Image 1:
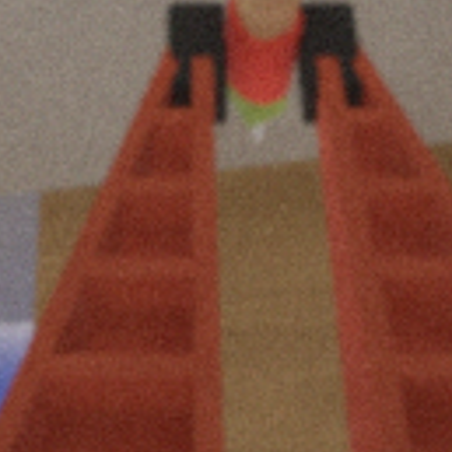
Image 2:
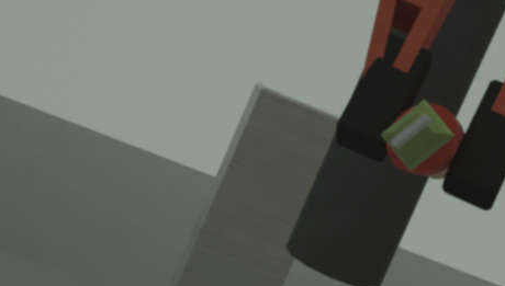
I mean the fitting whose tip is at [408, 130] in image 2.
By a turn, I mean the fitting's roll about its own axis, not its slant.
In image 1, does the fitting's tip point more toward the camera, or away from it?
away
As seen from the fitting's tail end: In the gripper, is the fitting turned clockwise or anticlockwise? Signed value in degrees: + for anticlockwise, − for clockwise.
26.8
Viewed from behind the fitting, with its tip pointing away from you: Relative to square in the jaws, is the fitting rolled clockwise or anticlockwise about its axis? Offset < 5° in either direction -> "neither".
anticlockwise
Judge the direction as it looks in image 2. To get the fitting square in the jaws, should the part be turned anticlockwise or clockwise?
anticlockwise
